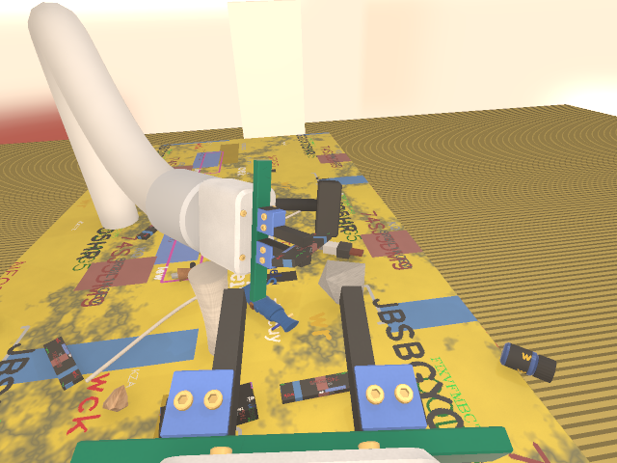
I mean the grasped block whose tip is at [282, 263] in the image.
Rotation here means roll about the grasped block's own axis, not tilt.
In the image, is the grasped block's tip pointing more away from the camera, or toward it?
Toward

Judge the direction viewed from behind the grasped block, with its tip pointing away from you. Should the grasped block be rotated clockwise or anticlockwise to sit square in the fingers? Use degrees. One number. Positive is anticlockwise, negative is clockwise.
11

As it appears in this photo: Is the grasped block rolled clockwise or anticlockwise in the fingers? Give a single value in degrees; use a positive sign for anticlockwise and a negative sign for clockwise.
11
